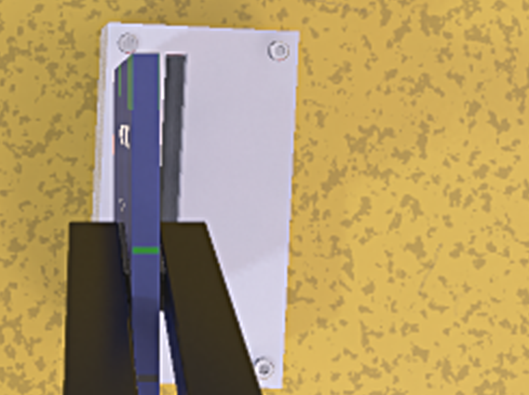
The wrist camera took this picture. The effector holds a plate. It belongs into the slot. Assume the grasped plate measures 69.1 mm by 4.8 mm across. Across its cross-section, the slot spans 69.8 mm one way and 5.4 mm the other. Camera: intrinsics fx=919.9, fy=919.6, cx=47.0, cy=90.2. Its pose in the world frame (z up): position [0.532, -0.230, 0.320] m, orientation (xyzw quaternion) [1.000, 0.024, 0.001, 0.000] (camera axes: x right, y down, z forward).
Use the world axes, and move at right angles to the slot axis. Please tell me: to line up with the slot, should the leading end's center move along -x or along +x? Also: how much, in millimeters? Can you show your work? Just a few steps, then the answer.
Move right ≈ 13.9 mm, along [1.00, 0.05, 0.00]
Move down in the image ≈ -4.6 mm, along [0.05, -1.00, 0.00]
x: 13.9 × 1.0 + -4.6 × 0.05 = 13.7 mm
=> 13.7 mm +x
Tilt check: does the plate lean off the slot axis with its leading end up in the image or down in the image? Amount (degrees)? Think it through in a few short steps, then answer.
Leading end at [122, 204]
50 mm back along its center line: [134, 230]
If it were straight, that would be at [142, 235]
The difference has a component of 4.4 px up in the image
At about 4.89 px/mm, that's 4.4 / 4.89 = 0.9 mm
Its back end leans asin(0.9 / 50) = 1° that way, so its leading end points down in the image
=> 1° down
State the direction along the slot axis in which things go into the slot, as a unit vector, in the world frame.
[0.00, 0.00, -1.00]
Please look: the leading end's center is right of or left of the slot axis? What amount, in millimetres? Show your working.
Leading end at [122, 204], slot at [169, 182]
Gap along the axis ≈ 11.9 mm
Pushed straight in, it lands at [118, 199]
Its miss has a component of 51.1 px left
Scale that way ≈ 3.68 px/mm
Offset = 51.1 / 3.68 = 13.9 mm
=> 13.9 mm left
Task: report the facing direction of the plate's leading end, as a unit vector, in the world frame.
[0.03, -0.02, -1.00]
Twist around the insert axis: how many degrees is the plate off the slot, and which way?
3°, counterclockwise
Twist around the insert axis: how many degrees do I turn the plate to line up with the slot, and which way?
3°, clockwise
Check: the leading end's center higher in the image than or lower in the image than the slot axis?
lower
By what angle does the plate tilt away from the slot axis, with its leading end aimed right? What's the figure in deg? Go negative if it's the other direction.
+2
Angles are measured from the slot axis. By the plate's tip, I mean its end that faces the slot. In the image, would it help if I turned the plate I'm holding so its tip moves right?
No
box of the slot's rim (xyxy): [153, 53, 185, 311]
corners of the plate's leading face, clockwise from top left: [112, 71], [131, 71], [131, 338], [113, 338]
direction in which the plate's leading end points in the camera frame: [0.03, 0.02, 1.00]
